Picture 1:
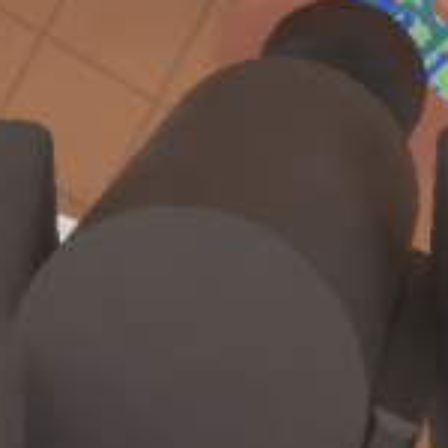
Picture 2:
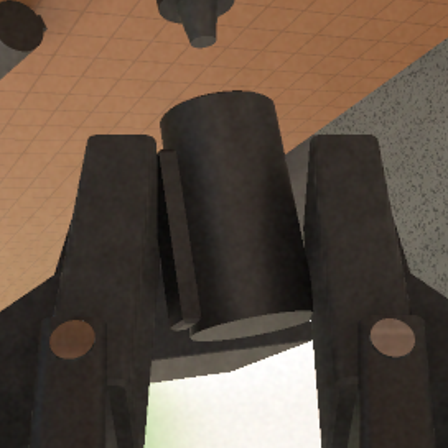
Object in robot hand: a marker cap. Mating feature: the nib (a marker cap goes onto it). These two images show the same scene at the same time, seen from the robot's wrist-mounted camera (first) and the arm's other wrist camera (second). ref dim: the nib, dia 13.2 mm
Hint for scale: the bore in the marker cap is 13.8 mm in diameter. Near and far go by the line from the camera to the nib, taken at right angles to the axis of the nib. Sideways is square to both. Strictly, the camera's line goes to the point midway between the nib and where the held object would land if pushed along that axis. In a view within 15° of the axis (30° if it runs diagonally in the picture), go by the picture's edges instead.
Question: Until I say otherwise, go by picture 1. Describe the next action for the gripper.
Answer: It's lined up and straight, so slide it straight on.
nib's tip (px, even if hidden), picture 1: (311, 139)
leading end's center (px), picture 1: (282, 191)
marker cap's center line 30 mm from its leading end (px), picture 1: (184, 384)
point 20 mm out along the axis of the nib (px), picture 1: (261, 232)
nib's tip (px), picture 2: (203, 42)
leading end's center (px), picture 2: (217, 114)
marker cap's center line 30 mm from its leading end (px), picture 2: (254, 323)
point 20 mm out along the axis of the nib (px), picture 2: (226, 165)
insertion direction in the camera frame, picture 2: [-0.18, -0.89, 0.41]
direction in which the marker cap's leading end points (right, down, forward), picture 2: [-0.18, -0.89, 0.41]
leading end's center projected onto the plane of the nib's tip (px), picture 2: (203, 42)
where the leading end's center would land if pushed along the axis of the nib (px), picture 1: (310, 139)
